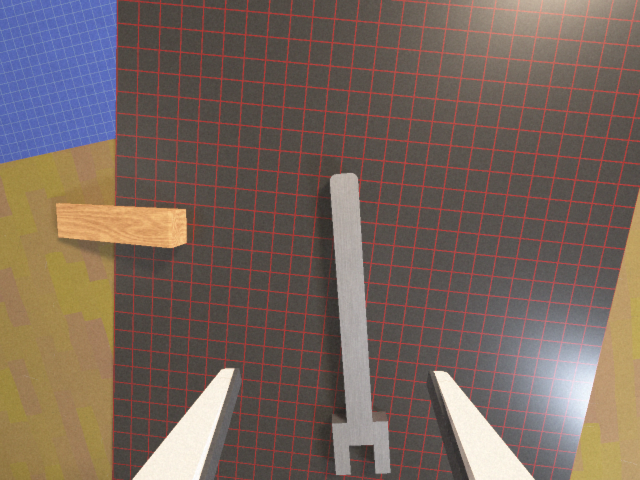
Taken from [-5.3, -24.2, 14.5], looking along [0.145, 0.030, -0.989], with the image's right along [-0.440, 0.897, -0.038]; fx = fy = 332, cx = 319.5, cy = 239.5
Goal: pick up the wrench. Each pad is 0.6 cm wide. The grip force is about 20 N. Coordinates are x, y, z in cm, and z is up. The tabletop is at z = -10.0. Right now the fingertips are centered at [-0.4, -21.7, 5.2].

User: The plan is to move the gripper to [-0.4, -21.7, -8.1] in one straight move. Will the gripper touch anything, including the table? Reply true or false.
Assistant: false

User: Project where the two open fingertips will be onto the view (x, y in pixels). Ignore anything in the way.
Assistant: [292, 271] and [373, 271]
